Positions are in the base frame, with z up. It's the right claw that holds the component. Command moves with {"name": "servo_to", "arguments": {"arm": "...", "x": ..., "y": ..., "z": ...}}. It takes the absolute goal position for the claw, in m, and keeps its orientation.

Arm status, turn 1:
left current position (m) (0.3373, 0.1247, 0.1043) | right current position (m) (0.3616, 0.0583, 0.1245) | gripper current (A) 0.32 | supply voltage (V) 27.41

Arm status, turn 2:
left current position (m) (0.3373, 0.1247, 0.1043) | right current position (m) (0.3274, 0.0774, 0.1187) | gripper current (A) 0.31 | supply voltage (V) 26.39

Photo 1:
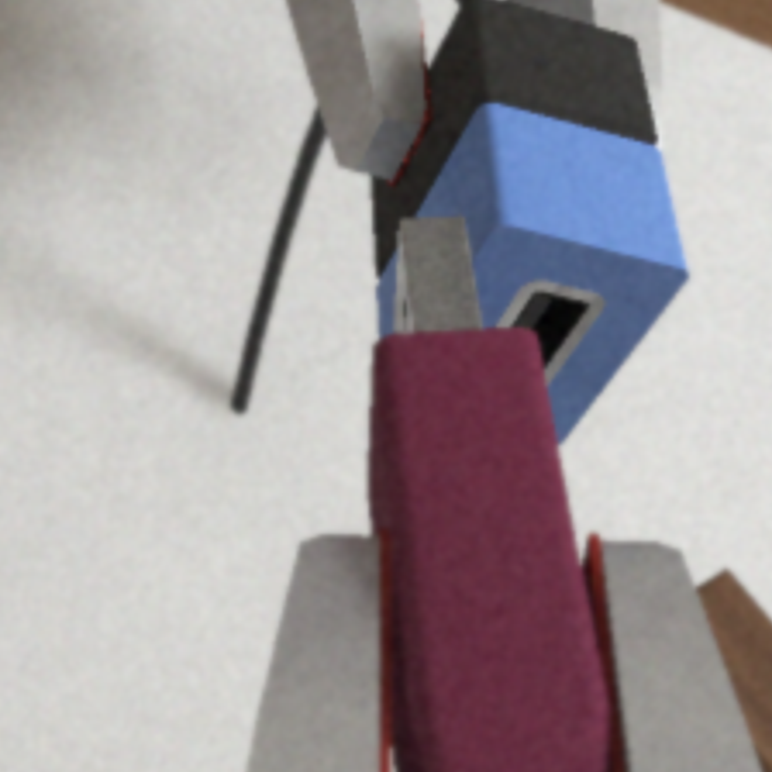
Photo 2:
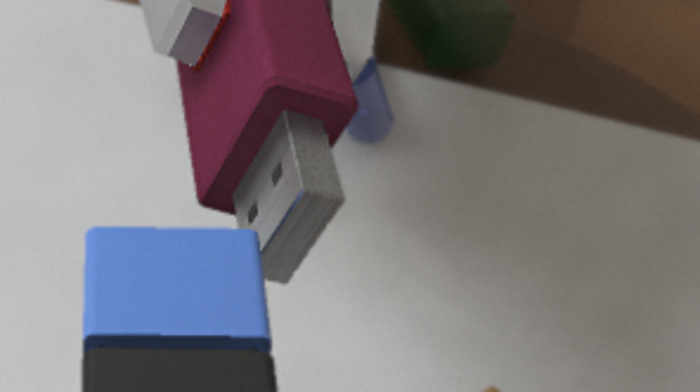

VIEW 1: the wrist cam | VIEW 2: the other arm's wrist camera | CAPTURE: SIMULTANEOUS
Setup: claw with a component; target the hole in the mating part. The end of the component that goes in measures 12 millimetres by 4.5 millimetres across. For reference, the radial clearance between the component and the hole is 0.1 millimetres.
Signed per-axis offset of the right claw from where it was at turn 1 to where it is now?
(-0.0342, 0.0191, -0.0058)
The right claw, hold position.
{"name": "servo_to", "arguments": {"arm": "right", "x": 0.3274, "y": 0.0774, "z": 0.1187}}
